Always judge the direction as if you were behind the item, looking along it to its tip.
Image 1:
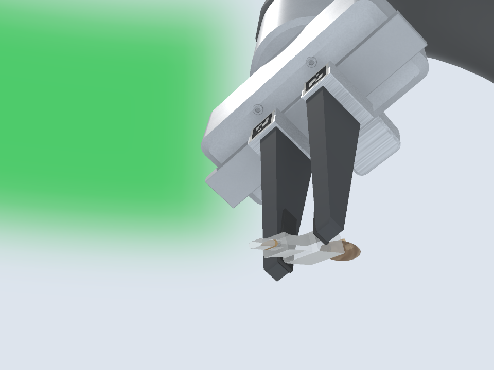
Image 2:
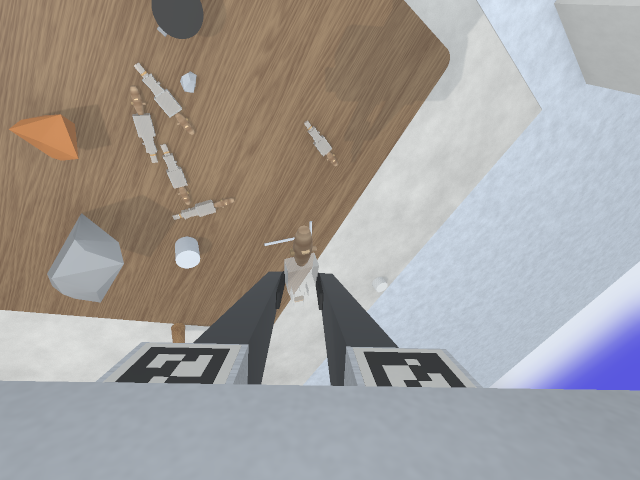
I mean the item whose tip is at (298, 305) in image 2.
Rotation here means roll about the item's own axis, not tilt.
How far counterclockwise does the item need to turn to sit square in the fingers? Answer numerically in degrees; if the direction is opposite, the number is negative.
-17

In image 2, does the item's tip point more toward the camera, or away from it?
Away
